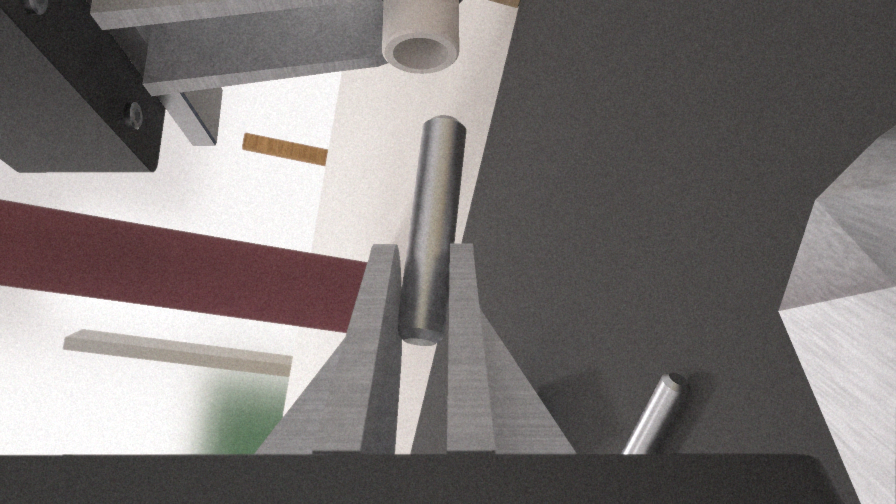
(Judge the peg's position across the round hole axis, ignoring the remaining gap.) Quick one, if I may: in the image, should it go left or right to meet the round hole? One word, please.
left
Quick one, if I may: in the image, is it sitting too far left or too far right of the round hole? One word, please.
right
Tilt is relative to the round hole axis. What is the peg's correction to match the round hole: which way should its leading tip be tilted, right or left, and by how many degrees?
Left, 6 degrees
